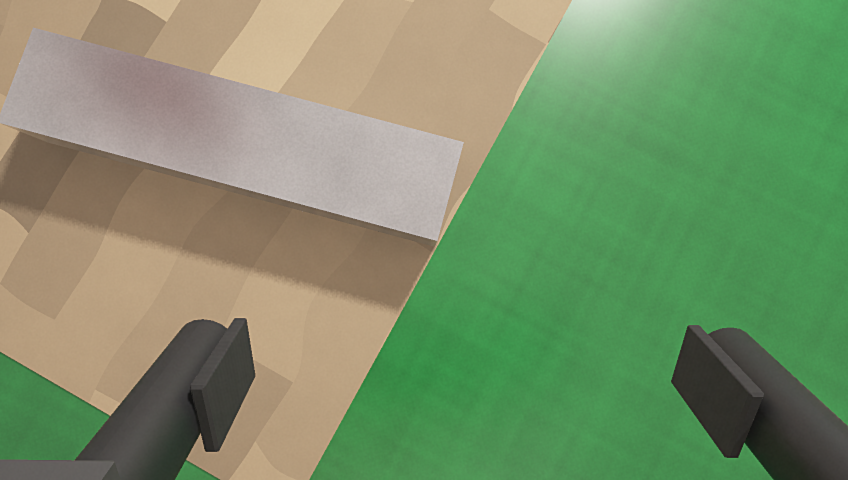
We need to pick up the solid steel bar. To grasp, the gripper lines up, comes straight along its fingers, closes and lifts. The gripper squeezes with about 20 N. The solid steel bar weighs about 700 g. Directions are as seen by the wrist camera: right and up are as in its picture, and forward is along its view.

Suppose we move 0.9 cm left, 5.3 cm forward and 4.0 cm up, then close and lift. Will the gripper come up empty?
Yes.

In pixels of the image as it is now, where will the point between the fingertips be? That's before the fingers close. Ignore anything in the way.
[421, 182]

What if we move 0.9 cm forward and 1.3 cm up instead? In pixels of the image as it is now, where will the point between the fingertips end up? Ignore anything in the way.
[462, 283]

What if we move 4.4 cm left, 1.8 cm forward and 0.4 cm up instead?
[272, 313]

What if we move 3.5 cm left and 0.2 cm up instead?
[289, 339]

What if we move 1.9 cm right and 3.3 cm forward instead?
[523, 321]

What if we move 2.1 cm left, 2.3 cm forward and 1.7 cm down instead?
[374, 398]

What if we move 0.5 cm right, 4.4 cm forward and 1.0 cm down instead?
[468, 348]
